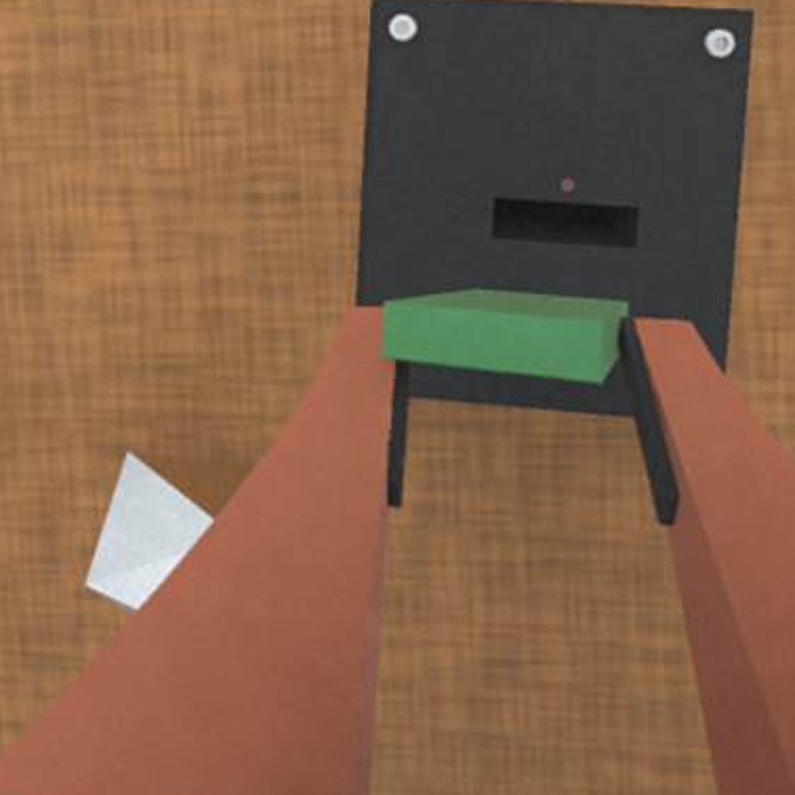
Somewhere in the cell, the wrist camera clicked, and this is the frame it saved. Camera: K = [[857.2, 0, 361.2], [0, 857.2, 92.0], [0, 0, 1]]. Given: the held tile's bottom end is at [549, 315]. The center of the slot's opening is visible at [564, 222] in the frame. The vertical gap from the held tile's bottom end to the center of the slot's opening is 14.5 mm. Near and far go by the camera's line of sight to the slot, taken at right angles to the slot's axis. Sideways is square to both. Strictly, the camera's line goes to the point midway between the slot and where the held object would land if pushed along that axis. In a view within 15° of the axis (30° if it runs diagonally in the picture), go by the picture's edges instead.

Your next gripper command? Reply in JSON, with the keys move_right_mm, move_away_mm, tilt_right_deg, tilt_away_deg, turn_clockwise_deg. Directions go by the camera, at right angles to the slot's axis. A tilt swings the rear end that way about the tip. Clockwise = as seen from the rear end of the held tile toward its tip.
{"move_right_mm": 8.1, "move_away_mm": -7.6, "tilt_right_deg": 7, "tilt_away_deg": 19, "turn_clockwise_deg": 2}
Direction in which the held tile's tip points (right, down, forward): [0.35, 0.18, 0.92]
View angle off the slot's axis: 13.8 degrees
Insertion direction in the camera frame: [0.10, -0.06, 0.99]
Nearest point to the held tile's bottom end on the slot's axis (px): [578, 244]
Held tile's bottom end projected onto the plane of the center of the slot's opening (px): [538, 286]
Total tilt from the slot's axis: 20.0 degrees
